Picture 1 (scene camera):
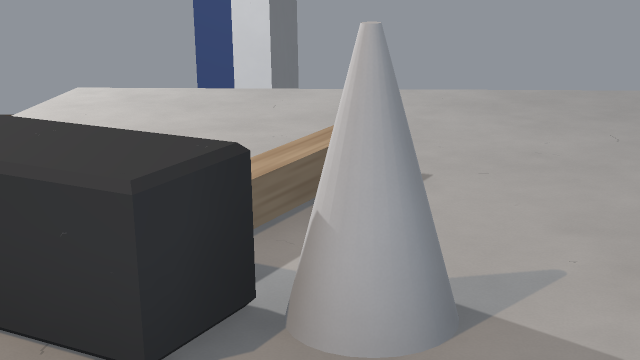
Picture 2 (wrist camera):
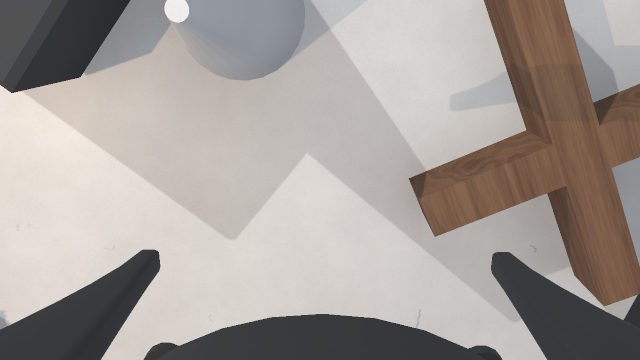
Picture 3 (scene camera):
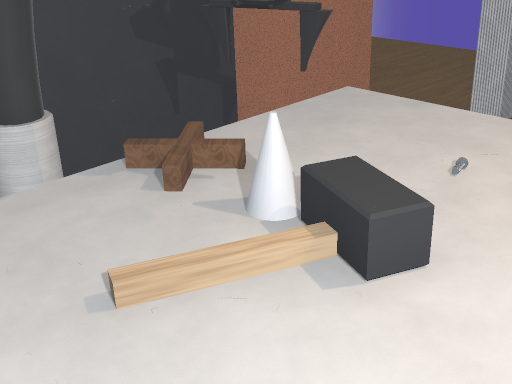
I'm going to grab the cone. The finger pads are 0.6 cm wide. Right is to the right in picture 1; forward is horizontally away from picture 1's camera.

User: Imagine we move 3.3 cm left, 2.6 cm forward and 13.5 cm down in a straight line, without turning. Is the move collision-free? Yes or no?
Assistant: No
